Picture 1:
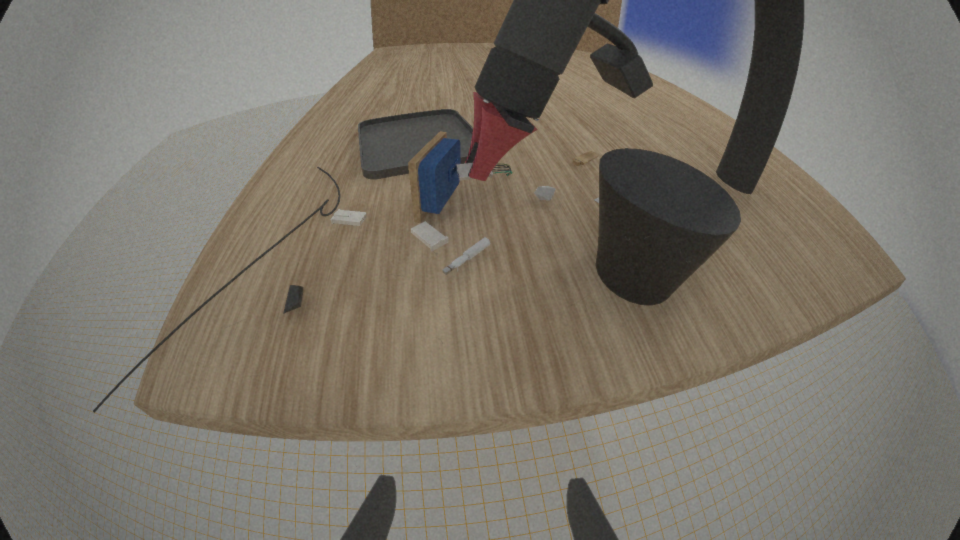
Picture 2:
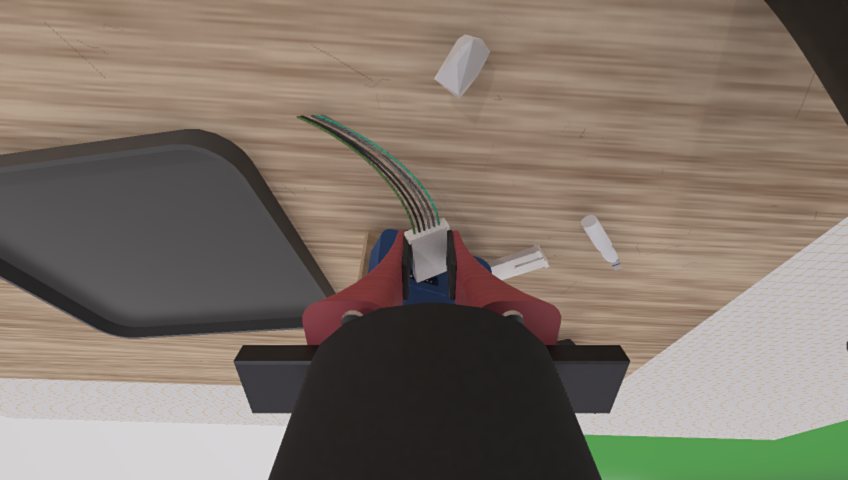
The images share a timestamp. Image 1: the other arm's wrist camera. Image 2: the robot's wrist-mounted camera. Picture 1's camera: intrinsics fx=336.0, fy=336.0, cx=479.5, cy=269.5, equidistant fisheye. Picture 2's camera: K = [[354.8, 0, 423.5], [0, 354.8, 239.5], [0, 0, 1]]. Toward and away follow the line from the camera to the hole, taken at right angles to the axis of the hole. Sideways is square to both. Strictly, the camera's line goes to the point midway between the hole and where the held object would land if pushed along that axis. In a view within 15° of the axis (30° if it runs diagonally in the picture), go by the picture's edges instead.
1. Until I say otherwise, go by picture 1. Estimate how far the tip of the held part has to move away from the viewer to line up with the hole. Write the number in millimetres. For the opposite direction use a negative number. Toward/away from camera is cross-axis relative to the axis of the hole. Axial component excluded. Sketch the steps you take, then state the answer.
Picture 1: tip at [457, 172], hole at [454, 170]
Picture 2: tip at [430, 273], hole at [422, 277]
Let g be the gap along the axis, d the offset away from picture 1's camera, and s the offset downward in picture 1
s ≈ 1.6 mm
In picture 1 it looks 3.2 mm out along the axis: 0.96 g + 0.3 d = 3.2
In picture 2 it looks 1.5 mm across the axis (right is positive): -1.0 d - 0.04 s = 1.5
Solving: g = 3.8 mm, d = -1.6 mm
Answer: 1.6
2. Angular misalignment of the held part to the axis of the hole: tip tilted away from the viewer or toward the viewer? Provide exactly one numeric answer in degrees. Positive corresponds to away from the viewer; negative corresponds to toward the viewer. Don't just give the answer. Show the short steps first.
If it were straight, the held part would be seen about 73° from end-on
It's seen about 99° from end-on
Its rear end leans 99 - 73 = 26° away from the viewer, so its tip points toward the viewer
Answer: -26
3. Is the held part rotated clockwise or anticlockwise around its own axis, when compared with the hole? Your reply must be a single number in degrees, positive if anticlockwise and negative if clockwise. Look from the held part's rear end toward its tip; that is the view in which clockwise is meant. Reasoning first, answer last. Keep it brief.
Across its tip, its midline runs from [455, 166] to [459, 179]
Matched to the hole, that would run from [455, 168] to [459, 176]
So it's rolled about 25° anticlockwise
Answer: 25
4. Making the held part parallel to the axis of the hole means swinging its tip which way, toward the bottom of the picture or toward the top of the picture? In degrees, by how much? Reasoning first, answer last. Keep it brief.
Tip at [457, 172]
10 mm back along its center line: [468, 171]
If it were straight, that would be at [468, 174]
The difference has a component of 3.0 px toward the top of the picture
At about 1.14 px/mm, that's 3.0 / 1.14 = 2.6 mm
Its rear end leans asin(2.6 / 10) = 15° that way, so its tip points toward the bottom of the picture
Answer: 15° up
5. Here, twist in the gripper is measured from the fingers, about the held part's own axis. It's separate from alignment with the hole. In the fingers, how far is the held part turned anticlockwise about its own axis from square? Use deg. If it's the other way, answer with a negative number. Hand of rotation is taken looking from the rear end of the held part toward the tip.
23
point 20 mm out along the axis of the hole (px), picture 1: [476, 173]
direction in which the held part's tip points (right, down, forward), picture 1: [-0.97, 0.17, -0.18]
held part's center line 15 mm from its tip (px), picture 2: [429, 252]
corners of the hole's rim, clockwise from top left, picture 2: [407, 267], [438, 277], [438, 286], [406, 277]
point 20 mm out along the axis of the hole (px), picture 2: [444, 252]
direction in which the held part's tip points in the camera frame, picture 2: [0.07, 0.63, 0.77]
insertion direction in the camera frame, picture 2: [-0.44, 0.58, 0.69]
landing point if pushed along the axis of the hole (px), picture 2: [427, 277]
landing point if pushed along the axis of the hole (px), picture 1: [453, 172]
